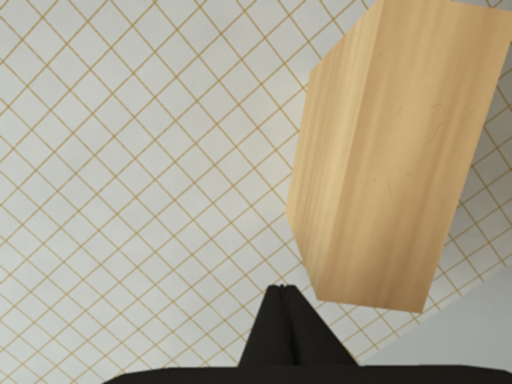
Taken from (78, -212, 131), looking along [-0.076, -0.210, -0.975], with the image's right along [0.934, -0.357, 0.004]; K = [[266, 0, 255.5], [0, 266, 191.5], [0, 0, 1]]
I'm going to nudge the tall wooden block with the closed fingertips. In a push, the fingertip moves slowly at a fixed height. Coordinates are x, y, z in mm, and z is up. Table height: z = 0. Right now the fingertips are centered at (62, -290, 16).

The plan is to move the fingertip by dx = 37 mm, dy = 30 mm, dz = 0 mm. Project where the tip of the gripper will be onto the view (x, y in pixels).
(337, 215)

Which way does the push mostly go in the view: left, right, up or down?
up

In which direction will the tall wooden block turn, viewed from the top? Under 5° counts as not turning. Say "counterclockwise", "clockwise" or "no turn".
counterclockwise

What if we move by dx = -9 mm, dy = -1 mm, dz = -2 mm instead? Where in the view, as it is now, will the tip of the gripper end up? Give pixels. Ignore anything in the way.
(264, 302)

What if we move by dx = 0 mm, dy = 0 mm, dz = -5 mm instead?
(280, 290)

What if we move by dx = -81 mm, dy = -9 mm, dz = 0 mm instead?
(140, 360)
